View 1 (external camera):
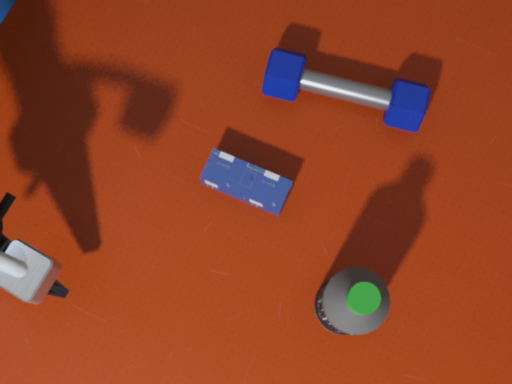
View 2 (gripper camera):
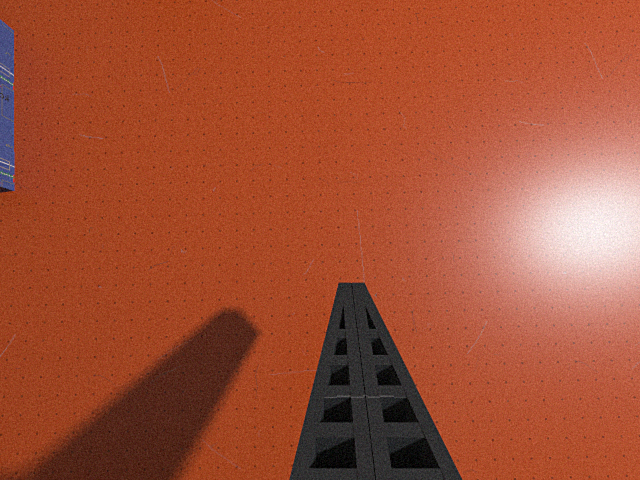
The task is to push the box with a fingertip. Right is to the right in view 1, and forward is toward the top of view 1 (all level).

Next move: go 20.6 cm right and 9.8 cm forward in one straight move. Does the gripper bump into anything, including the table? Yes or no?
No
